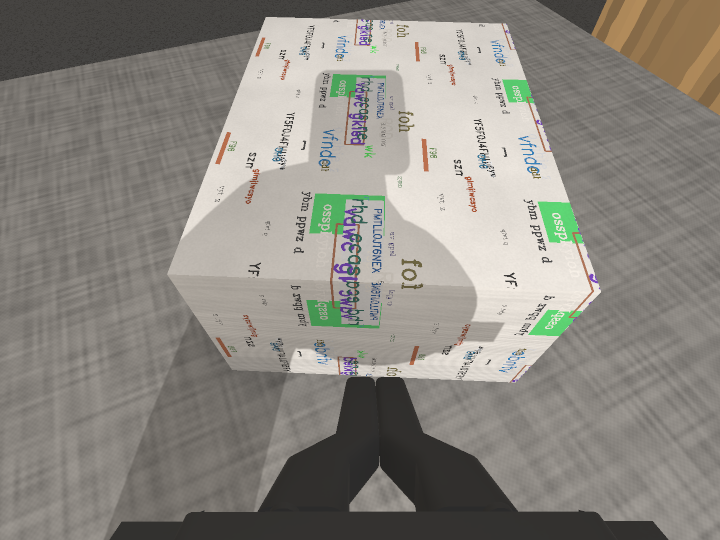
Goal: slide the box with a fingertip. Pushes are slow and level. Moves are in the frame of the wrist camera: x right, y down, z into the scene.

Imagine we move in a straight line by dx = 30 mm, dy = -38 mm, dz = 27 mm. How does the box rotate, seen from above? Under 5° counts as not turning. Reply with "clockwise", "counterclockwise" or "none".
counterclockwise
